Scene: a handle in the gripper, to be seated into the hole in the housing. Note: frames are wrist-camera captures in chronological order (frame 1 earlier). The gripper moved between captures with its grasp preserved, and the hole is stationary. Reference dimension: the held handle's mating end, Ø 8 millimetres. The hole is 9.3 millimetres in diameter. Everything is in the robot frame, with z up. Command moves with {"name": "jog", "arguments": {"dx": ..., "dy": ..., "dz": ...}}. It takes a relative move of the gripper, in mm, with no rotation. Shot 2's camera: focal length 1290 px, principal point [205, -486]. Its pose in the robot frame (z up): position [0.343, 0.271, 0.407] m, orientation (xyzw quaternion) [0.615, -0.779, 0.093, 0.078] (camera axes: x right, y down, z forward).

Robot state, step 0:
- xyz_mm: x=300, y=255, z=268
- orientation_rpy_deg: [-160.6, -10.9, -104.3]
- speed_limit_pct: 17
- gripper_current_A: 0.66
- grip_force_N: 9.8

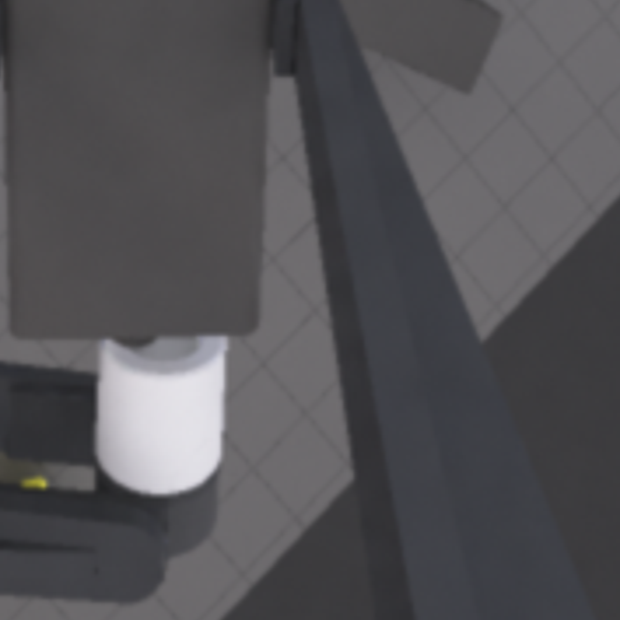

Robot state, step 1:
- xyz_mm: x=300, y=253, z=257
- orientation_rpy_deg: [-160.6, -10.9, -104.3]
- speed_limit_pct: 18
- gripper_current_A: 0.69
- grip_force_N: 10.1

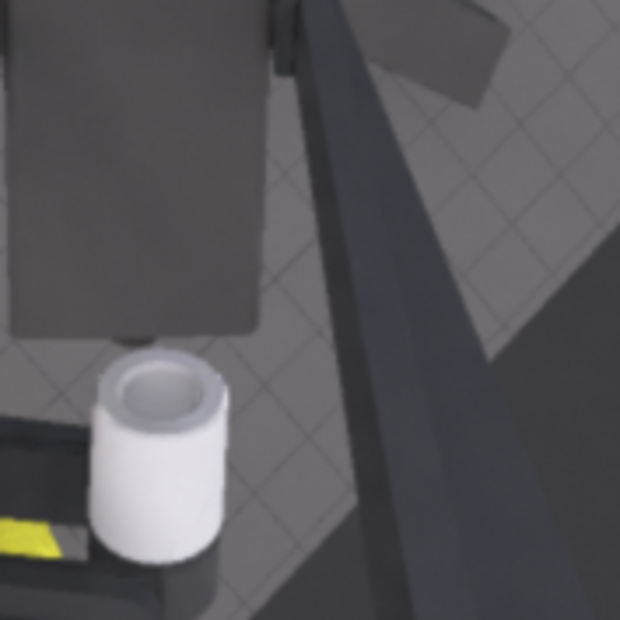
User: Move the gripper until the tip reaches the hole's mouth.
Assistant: {"name": "jog", "arguments": {"dx": -8, "dy": -1, "dz": 2}}
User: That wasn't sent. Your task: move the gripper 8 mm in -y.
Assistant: {"name": "jog", "arguments": {"dx": 0, "dy": -8, "dz": 0}}
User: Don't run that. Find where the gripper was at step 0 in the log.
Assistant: x=300, y=255, z=268
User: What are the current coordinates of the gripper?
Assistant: x=300, y=253, z=257
